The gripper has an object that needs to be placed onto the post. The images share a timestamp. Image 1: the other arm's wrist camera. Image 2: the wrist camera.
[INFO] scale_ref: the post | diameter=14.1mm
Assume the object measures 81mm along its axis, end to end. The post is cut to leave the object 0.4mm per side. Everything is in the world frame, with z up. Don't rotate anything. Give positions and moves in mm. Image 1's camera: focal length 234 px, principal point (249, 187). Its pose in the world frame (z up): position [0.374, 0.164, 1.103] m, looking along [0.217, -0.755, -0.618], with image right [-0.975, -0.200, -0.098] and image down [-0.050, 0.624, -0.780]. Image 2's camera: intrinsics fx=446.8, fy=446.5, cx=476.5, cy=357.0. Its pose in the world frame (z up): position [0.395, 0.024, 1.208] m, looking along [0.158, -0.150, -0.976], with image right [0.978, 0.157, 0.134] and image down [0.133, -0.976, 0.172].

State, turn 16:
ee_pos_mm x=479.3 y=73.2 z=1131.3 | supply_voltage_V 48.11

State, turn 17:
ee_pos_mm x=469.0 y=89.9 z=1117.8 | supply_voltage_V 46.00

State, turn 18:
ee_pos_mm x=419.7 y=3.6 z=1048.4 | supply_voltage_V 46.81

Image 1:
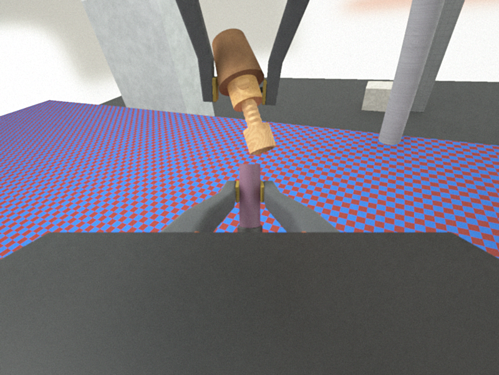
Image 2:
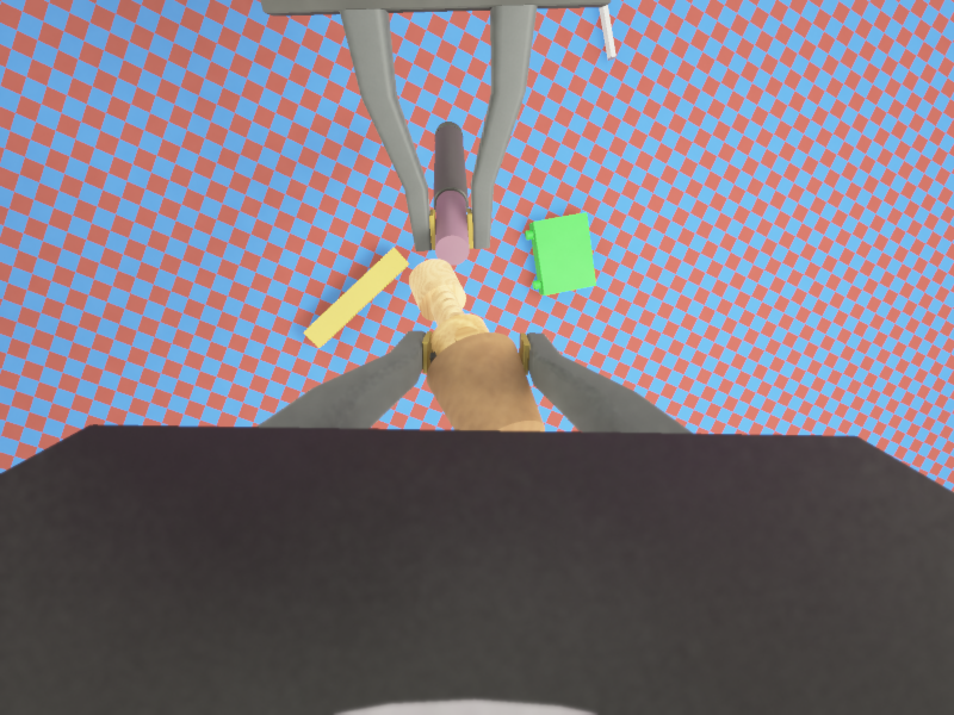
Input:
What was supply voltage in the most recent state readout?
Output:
46.81 V
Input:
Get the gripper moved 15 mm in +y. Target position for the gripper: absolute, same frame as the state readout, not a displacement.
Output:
x=419.7 y=18.6 z=1048.4
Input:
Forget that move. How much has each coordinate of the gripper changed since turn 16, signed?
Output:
x=-59.6 y=-69.6 z=-82.9
